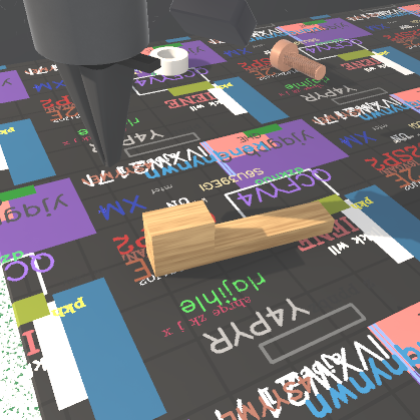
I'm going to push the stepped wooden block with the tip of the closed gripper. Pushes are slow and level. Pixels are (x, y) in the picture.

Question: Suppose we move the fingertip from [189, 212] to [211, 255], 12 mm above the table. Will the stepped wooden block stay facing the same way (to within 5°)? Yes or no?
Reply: No
